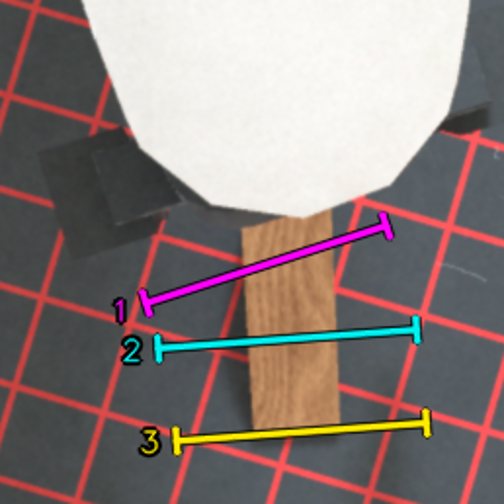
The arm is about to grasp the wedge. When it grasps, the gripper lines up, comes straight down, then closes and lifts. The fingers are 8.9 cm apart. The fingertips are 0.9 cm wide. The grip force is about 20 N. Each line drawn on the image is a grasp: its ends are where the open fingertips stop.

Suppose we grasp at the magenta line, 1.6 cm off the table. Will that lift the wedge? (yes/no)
yes
